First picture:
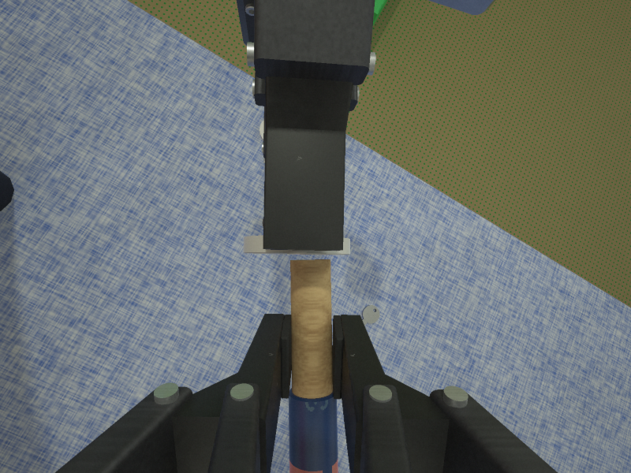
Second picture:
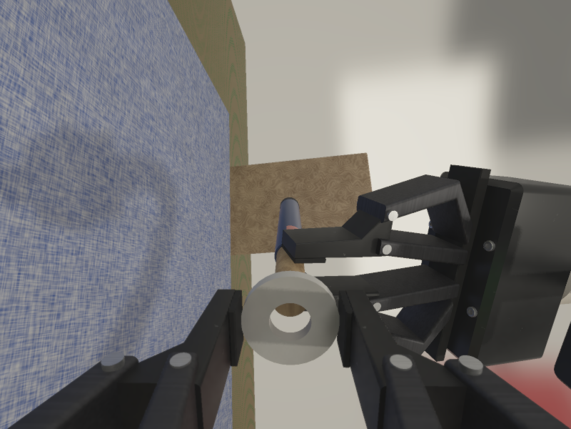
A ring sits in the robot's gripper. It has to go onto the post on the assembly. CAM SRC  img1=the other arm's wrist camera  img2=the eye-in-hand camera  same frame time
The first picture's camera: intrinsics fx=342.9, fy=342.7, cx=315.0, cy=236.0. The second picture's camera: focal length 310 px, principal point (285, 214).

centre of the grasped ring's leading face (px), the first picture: (297, 254)
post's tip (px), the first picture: (310, 259)
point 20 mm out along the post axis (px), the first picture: (309, 198)
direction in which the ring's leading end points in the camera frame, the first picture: [-0.02, 1.00, -0.06]
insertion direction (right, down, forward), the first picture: [0.02, 1.00, -0.05]
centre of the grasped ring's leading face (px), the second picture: (290, 314)
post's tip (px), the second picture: (290, 301)
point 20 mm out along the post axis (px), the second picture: (290, 336)
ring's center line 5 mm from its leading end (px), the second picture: (290, 322)
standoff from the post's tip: 2 mm
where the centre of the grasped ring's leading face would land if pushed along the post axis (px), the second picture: (290, 311)
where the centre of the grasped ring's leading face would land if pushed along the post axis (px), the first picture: (297, 260)
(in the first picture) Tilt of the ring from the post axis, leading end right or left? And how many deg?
2° left
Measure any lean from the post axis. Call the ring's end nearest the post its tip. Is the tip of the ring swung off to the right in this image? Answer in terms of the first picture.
No.
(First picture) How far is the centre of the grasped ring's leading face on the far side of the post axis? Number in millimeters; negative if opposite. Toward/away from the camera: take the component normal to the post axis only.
0
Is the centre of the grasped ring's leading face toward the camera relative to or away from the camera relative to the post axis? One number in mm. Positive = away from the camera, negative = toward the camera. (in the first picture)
0
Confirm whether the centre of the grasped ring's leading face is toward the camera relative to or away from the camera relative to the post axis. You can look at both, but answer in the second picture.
away
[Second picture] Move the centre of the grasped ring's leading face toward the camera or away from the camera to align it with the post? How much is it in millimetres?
4 mm toward
